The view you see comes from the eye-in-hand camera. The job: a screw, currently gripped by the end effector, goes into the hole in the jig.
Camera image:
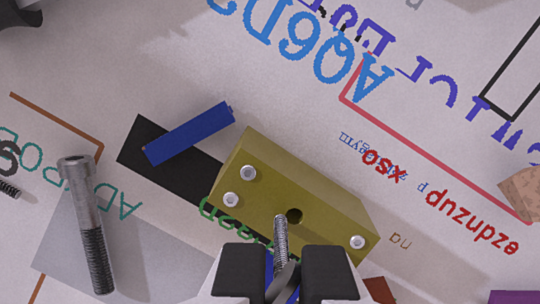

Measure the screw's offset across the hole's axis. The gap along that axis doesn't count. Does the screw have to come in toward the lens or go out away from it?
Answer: in
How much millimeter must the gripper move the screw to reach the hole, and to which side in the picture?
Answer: 4 mm to the right
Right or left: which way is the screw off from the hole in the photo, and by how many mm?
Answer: Left, 4 mm
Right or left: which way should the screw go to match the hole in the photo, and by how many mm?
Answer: Right, 4 mm
